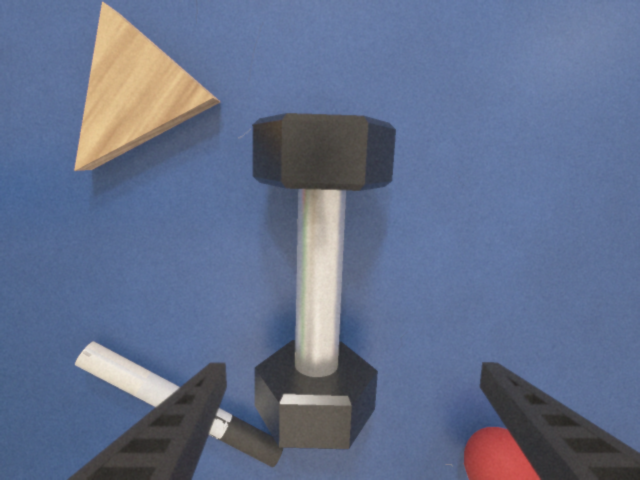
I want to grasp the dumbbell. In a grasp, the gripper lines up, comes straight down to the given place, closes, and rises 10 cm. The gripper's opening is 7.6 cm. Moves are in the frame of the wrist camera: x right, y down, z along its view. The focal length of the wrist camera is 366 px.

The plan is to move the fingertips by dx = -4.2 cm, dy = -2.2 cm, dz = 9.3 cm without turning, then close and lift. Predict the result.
A finger hits the dumbbell on the way in.

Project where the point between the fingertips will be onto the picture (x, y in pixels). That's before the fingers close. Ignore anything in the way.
(261, 273)

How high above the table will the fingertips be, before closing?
2.2 cm

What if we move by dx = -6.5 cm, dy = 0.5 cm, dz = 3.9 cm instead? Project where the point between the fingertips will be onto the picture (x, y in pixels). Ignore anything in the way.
(183, 352)

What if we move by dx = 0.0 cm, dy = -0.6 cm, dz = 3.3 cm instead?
(345, 327)

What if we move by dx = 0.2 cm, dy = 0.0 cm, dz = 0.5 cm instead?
(357, 368)

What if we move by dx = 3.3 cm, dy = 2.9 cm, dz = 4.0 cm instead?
(425, 410)

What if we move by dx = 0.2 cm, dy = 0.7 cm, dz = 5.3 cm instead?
(347, 347)

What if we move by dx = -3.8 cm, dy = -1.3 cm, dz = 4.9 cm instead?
(254, 302)

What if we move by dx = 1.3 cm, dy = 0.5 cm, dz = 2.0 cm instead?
(385, 367)
